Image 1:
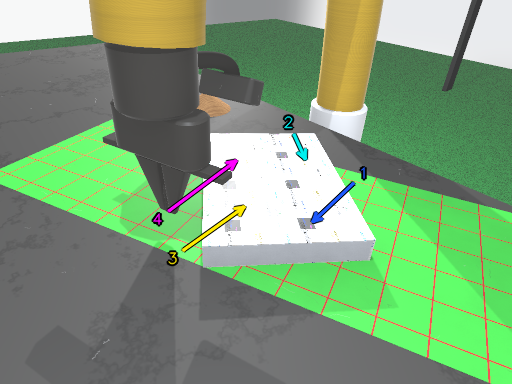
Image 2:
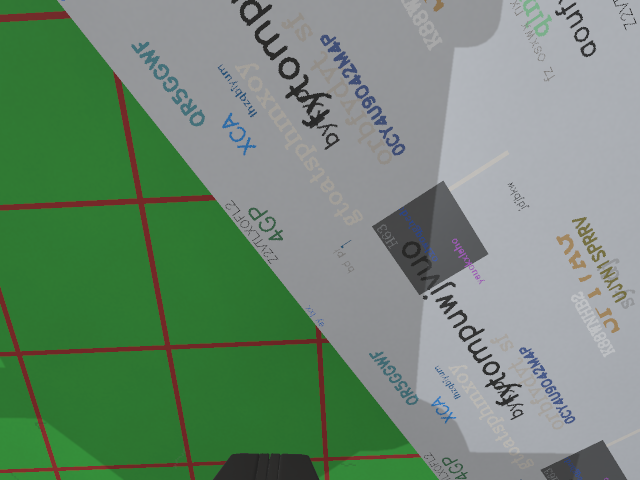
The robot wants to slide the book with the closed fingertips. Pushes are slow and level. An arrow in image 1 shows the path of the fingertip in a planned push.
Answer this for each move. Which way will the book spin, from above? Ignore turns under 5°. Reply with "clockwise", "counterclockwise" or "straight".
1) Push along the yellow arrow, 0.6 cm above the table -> counterclockwise
